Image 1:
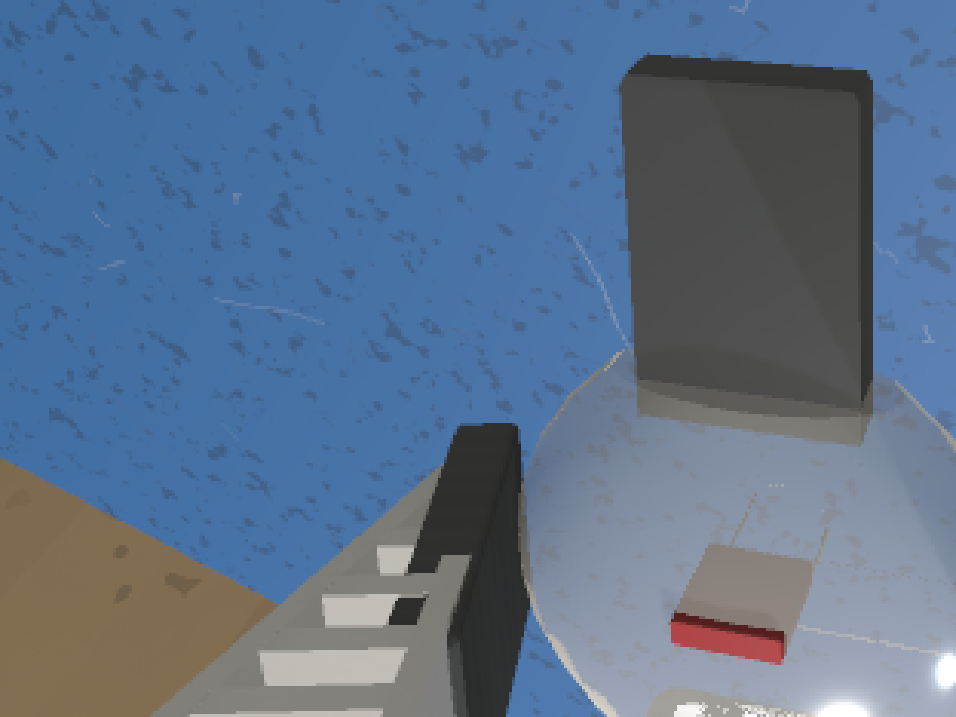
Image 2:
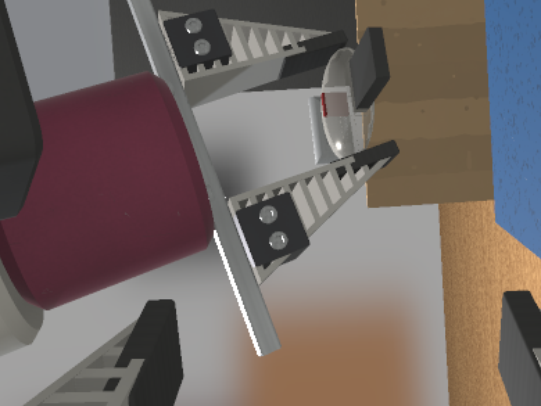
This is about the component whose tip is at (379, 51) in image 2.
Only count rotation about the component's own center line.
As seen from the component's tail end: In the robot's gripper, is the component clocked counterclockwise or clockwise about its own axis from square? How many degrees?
Counterclockwise, 16.6 deg
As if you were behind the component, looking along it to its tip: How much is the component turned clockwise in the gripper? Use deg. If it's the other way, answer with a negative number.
-16.6
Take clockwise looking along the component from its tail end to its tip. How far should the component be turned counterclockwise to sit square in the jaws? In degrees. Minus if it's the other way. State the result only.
-16.6
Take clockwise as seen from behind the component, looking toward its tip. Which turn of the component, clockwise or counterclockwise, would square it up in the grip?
Clockwise
